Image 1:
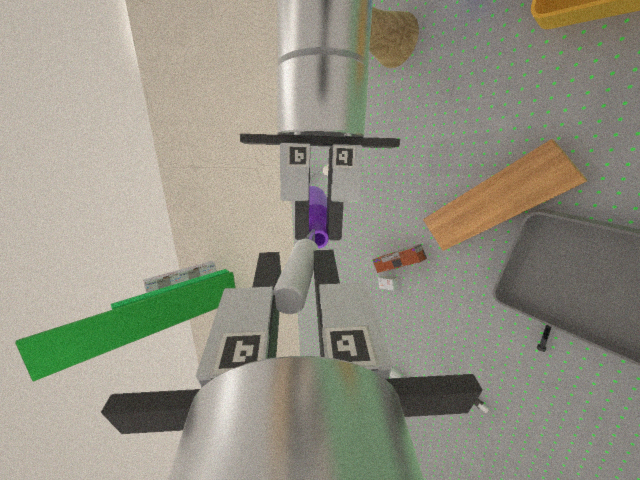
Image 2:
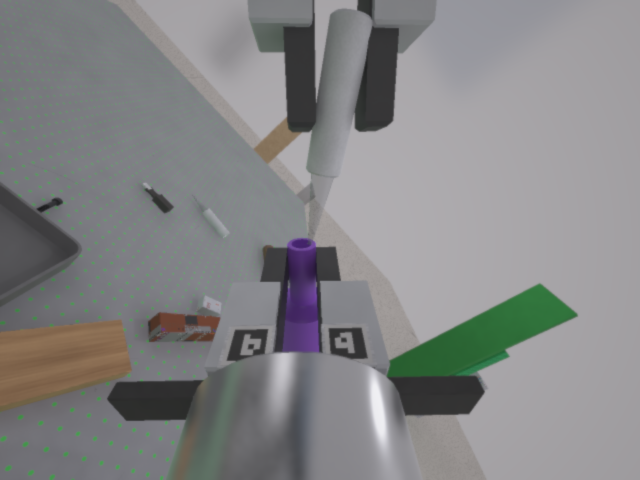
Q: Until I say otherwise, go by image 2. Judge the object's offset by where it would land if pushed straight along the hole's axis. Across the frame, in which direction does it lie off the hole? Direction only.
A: right
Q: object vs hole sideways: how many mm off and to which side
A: 4.3 mm, right
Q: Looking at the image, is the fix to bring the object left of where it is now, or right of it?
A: The fix is to bring it left.
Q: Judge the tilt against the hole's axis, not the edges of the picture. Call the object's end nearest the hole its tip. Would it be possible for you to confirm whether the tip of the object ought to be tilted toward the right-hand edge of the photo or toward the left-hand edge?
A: It ought to be tilted toward the right-hand edge.
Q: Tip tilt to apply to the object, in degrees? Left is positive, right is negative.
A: -10°
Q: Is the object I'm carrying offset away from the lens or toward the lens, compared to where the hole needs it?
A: It's offset toward the lens.
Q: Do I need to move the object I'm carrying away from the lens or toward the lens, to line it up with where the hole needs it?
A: I need to move it away from the lens.
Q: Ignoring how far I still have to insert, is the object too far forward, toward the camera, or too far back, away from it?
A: It's too far forward.
